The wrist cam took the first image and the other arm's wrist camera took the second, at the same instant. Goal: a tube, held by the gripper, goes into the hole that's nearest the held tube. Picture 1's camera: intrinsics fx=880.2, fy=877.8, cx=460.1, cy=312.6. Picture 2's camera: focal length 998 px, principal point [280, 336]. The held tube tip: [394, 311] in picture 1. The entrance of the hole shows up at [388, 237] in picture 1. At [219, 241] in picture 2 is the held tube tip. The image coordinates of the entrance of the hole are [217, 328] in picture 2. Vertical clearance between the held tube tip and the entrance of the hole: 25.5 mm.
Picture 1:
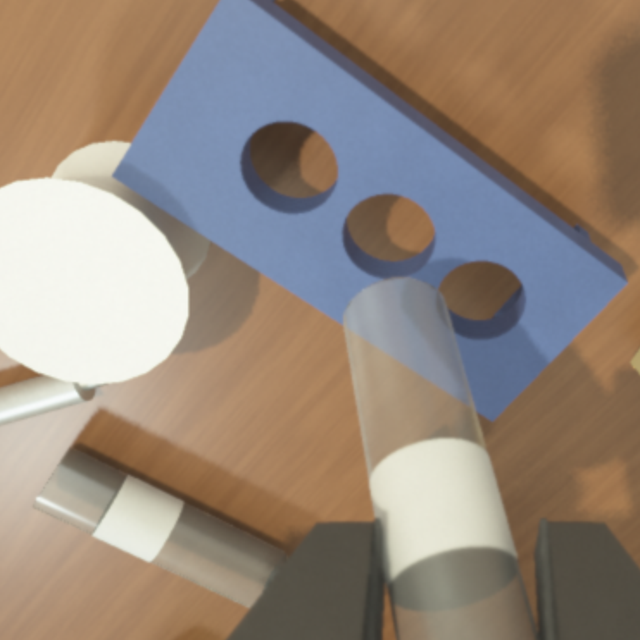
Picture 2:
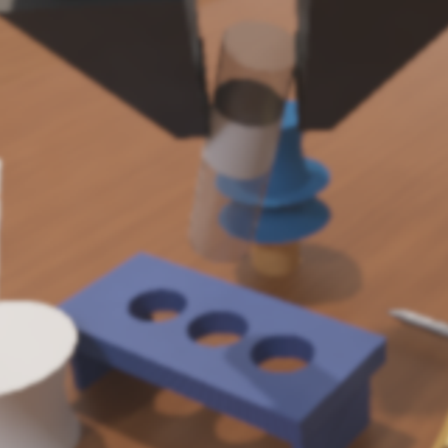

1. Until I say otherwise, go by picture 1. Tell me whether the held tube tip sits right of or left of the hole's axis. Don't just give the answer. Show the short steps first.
Tip at [394, 311], hole at [388, 237]
Gap along the axis ≈ 25.5 mm
Pushed straight in, it lands at [403, 240]
Its miss has a component of 15.2 px right
Scale that way ≈ 5.79 px/mm
Offset = 15.2 / 5.79 = 2.6 mm
=> Right

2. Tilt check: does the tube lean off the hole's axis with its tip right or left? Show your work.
Tip at [394, 311]
30 mm back along its center line: [432, 482]
If it were straight, that would be at [377, 432]
The difference has a component of 64.3 px right
At about 8.2 px/mm, that's 64.3 / 8.2 = 7.8 mm
Its tail end leans asin(7.8 / 30) = 15° that way, so its tip points left
=> Left

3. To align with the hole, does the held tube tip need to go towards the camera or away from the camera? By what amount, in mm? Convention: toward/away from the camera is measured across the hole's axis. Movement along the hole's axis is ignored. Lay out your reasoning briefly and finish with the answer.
Picture 1: tip at [394, 311], hole at [388, 237]
Picture 2: tip at [219, 241], hole at [217, 328]
Let g be the gap along the axis, d the offset away from picture 1's camera, and s the offset to the right in picture 1
s ≈ 2.6 mm
In picture 1 it looks 10.6 mm out along the axis: 0.41 g + 0.91 d - 0.02 s = 10.6
In picture 2 it looks 20.7 mm out along the axis: 0.83 g - 0.55 d - 0.13 s = 20.7
Solving: g = 25.5 mm, d = 0.2 mm
=> Towards, 0.2 mm

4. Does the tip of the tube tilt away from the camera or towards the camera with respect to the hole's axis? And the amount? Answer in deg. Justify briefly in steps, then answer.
Tip at [394, 311]
30 mm back along its center line: [432, 482]
If it were straight, that would be at [377, 432]
The difference has a component of 53.0 px away from the camera
At about 6.53 px/mm, that's 53.0 / 6.53 = 8.1 mm
Its tail end leans asin(8.1 / 30) = 16° that way, so its tip points towards the camera
=> Towards, 16°

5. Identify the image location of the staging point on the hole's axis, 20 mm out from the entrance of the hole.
[379, 290]

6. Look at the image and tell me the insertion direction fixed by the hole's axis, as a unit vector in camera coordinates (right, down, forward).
[0.00, -0.48, 0.88]

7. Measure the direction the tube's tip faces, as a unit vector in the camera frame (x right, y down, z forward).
[-0.21, -0.72, 0.66]

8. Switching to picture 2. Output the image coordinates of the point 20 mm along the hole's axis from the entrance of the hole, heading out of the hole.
[211, 261]

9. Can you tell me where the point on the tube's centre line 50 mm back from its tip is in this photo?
[254, 77]

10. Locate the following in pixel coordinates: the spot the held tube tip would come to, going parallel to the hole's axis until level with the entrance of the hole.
[227, 328]
